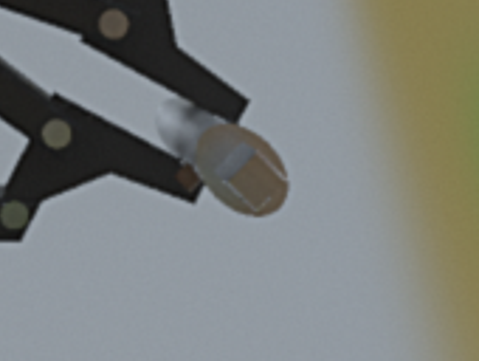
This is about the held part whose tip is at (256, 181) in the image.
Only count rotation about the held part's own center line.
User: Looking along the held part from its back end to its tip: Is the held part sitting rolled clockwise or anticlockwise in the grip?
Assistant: Anticlockwise
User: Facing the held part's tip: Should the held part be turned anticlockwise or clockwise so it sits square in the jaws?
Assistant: Anticlockwise
